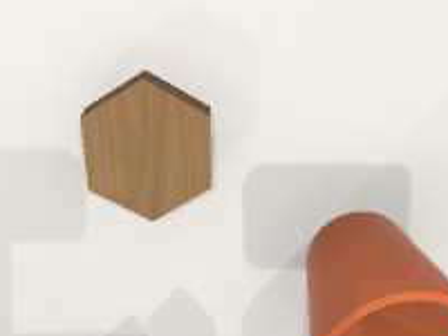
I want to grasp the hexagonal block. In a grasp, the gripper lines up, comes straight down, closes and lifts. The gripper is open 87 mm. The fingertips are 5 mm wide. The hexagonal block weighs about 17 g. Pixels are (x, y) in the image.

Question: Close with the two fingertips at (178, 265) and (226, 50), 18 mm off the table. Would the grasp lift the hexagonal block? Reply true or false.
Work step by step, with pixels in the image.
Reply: Way in: clear.
Between the pads: nothing. They close 4 mm short of it.
Answer: false
